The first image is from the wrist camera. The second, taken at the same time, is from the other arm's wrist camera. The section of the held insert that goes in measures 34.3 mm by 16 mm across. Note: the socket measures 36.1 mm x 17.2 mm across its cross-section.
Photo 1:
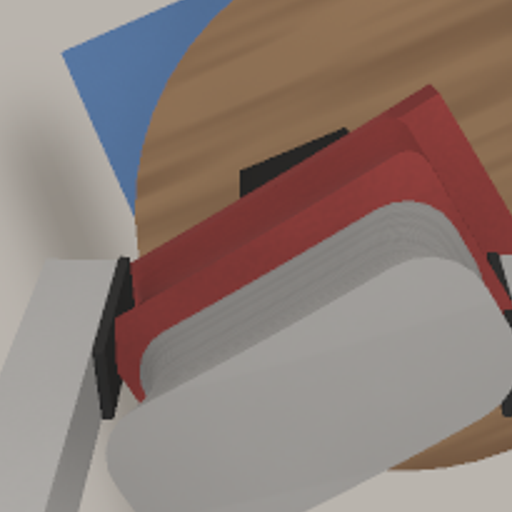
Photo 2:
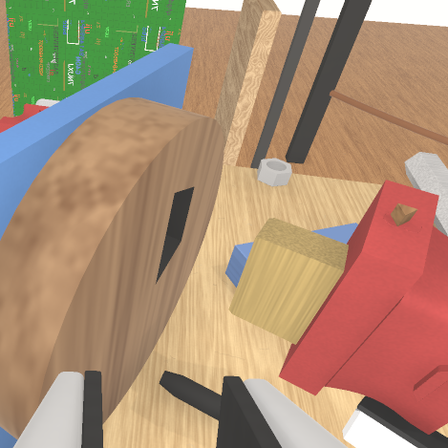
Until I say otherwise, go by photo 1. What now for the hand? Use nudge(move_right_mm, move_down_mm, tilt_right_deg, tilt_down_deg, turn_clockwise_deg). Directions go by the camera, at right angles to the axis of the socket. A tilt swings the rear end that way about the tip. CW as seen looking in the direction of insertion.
nudge(0.0, -0.1, 0, 0, 9)
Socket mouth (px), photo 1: (309, 189)
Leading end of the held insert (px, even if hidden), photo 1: (308, 220)
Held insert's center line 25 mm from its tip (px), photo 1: (309, 264)
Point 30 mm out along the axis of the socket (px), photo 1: (308, 231)
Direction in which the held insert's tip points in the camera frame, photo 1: [0.10, -0.08, 0.99]
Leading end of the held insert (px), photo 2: (250, 259)
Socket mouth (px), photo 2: (176, 228)
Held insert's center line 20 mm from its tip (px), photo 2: (324, 290)
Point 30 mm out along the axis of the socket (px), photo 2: (274, 269)
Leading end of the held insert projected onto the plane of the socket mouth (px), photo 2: (176, 228)
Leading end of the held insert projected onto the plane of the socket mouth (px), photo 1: (309, 189)
